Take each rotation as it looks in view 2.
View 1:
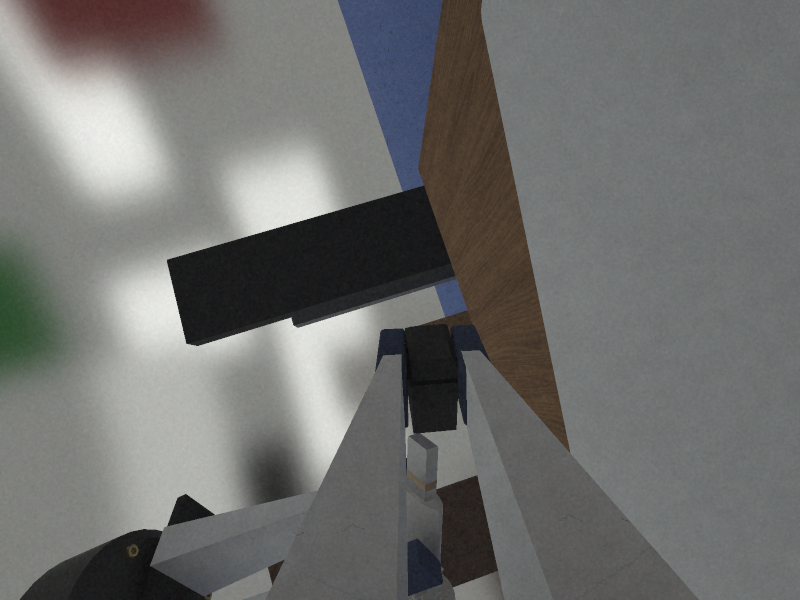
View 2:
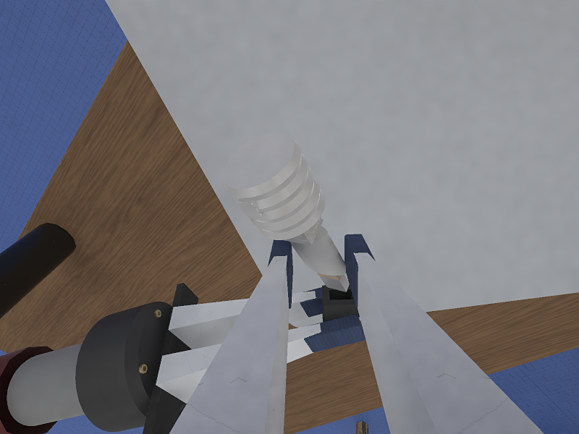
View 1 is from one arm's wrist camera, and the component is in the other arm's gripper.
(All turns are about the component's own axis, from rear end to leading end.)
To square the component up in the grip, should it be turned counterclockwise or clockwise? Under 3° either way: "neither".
Counterclockwise
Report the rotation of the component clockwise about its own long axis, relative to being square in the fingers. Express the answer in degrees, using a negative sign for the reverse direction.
27
